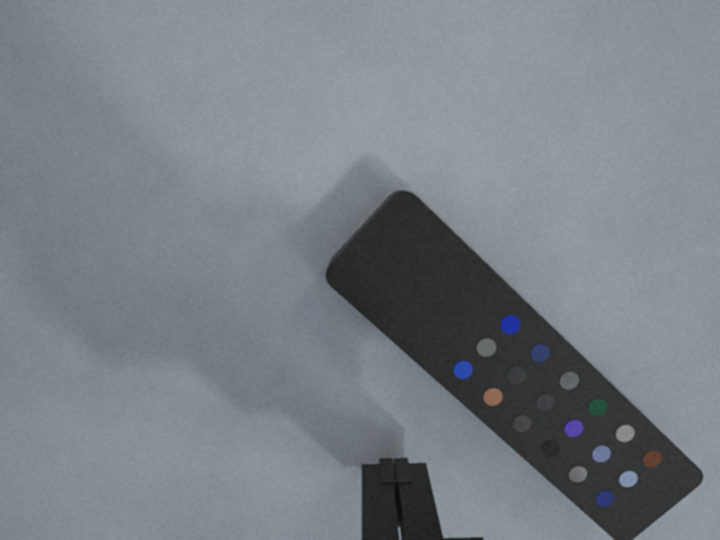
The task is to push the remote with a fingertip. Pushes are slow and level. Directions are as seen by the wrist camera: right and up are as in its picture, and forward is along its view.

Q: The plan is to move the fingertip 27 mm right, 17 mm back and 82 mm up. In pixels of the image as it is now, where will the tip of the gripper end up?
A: (469, 282)

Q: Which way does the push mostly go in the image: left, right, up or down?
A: up

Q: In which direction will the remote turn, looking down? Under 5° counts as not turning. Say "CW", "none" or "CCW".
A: CW
